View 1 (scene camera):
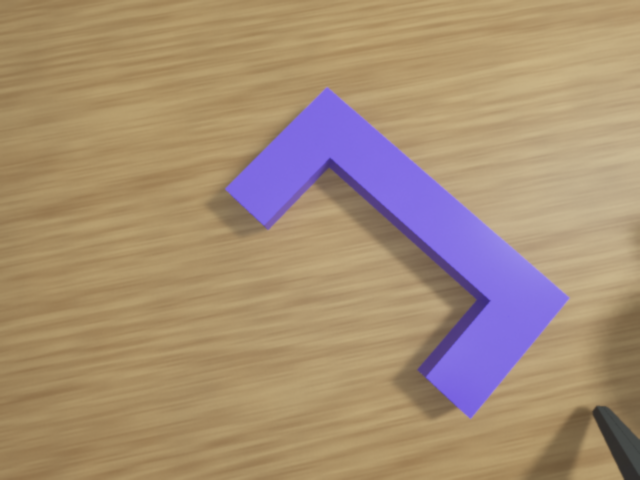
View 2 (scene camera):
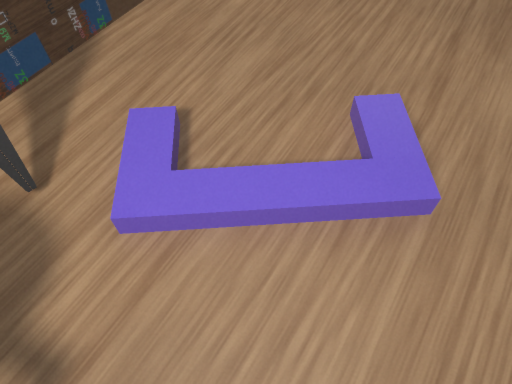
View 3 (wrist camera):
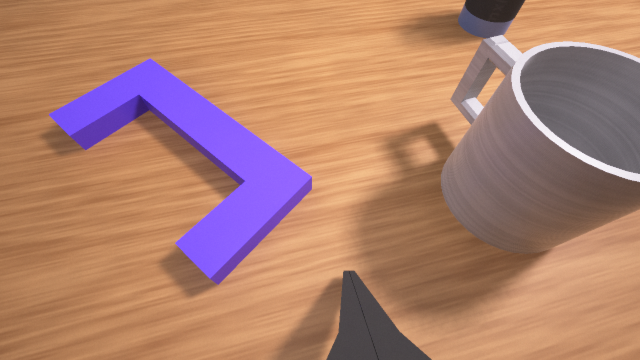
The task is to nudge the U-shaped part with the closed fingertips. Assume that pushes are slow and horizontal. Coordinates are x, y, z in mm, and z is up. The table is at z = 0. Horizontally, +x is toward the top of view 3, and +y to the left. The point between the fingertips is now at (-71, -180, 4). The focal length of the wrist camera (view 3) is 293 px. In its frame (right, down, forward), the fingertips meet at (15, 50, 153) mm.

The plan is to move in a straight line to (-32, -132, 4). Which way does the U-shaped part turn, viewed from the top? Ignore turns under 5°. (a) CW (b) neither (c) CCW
b

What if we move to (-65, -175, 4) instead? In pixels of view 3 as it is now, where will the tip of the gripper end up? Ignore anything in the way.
(339, 262)

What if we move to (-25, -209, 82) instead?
(440, 103)

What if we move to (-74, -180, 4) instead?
(348, 281)

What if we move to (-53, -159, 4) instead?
(308, 240)
